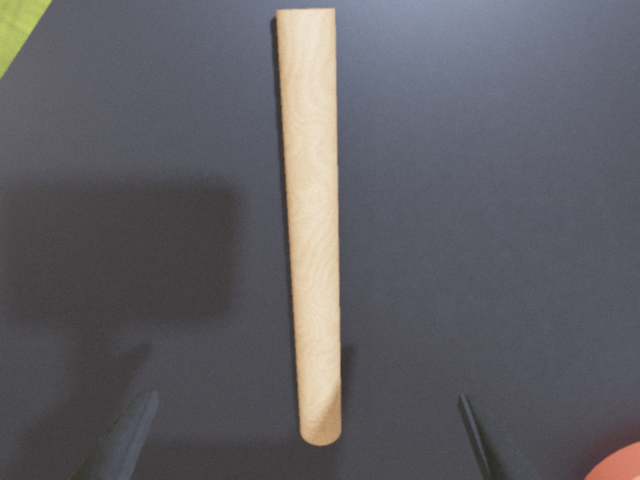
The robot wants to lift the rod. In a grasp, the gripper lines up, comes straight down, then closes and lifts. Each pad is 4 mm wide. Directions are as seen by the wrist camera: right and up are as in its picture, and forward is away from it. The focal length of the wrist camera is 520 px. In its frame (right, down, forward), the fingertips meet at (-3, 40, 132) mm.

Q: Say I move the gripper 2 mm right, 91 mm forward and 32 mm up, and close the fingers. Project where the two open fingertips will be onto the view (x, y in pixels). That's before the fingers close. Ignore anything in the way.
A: (229, 257) and (407, 259)

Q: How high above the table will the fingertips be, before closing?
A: 5 mm

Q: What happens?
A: It's held firmly, and lifts cleanly.

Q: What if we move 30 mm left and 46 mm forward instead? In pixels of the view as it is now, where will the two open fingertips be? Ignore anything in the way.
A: (112, 355) and (335, 358)

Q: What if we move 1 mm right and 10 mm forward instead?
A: (175, 384) and (453, 387)

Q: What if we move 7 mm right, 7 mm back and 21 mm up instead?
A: (177, 315) and (493, 319)
